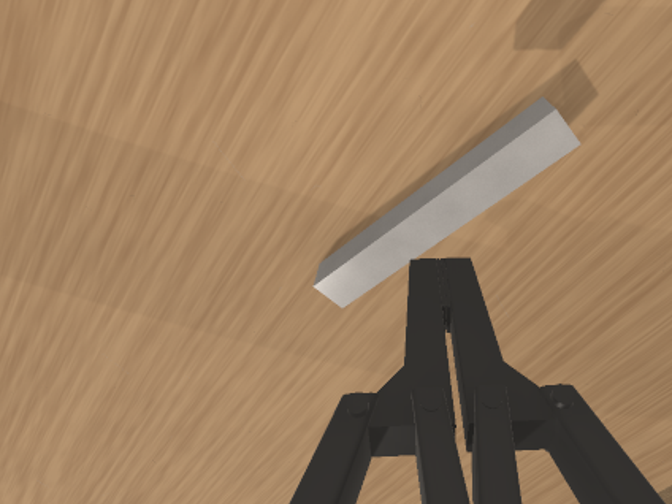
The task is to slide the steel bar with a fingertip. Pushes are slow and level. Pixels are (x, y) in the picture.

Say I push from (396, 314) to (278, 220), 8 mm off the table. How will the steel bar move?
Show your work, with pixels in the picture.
In the picture, it goes mostly left.
The center of mass is at (434, 211).
The push's line passes below the center of mass.
Pushing left, below the center of mass, turns it clockwise.
Answer: It slides, and turns clockwise by about 35° (seen from above).
